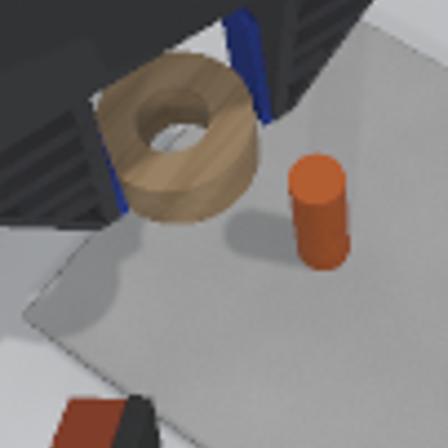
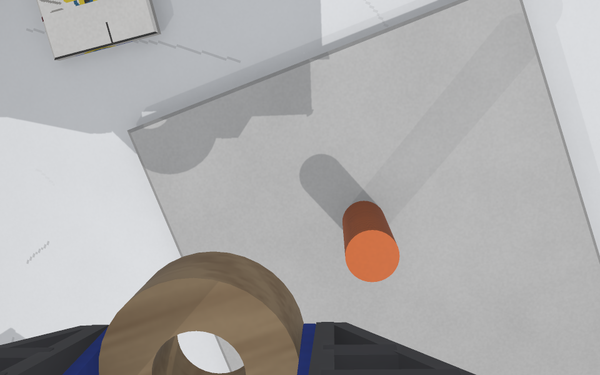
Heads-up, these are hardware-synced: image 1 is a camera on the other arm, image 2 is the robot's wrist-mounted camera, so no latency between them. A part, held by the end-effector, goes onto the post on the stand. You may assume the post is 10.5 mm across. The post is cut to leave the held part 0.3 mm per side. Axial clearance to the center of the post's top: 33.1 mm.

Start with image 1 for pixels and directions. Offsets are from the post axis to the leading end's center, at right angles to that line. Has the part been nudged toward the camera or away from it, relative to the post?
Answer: Toward it
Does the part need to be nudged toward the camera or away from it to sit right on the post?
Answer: Away from it
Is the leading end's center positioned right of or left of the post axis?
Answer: left
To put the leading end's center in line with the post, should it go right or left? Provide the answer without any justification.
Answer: right
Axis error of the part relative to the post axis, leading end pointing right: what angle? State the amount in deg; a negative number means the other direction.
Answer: 0
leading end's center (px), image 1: (182,155)
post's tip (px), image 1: (316,178)
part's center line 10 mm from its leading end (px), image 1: (173,121)
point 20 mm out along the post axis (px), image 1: (310,120)
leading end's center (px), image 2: (217,335)
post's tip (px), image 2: (372,256)
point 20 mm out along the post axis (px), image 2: (381,294)
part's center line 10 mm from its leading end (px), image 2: (199,373)
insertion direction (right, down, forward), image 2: [0.06, -0.17, 0.98]
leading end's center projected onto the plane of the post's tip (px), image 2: (252,260)
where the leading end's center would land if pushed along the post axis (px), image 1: (209,250)
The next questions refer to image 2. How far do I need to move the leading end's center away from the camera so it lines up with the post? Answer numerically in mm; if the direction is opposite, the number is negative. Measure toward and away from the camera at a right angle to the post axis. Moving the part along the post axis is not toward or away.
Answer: -3.8
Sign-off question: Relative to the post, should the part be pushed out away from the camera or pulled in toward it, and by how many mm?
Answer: In toward the camera, 3.8 mm
